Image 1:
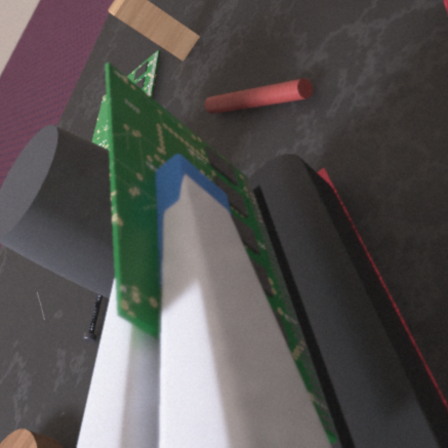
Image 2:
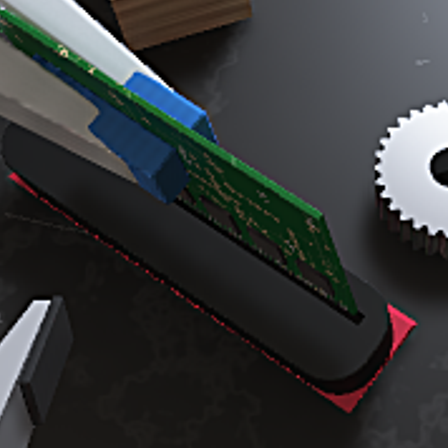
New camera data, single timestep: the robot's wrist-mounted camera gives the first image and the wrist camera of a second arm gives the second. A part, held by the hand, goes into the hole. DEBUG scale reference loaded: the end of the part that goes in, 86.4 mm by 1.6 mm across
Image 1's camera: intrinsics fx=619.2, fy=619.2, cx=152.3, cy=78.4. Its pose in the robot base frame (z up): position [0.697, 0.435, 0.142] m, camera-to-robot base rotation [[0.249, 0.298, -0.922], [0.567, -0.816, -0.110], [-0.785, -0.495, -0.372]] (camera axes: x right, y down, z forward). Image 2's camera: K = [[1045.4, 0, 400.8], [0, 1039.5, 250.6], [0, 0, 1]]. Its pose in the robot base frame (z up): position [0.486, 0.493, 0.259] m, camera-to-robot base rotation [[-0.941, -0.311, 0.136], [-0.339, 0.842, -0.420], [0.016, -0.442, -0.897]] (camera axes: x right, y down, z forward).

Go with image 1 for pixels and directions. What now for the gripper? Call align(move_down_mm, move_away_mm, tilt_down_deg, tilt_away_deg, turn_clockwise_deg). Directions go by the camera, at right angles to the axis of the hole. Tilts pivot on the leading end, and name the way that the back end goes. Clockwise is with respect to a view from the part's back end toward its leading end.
align(0.2, 0.1, 0, 0, 0)
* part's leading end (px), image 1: (280, 281)
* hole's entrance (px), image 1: (293, 291)
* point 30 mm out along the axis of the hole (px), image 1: (222, 239)
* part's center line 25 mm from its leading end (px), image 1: (220, 236)
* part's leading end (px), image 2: (217, 221)
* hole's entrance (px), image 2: (223, 228)
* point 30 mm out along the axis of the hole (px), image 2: (194, 182)
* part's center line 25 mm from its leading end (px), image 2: (192, 181)
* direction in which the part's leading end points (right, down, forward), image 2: [0.06, 0.34, 0.94]
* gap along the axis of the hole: 6 mm
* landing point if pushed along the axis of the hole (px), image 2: (223, 229)
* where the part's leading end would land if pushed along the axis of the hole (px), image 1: (294, 291)
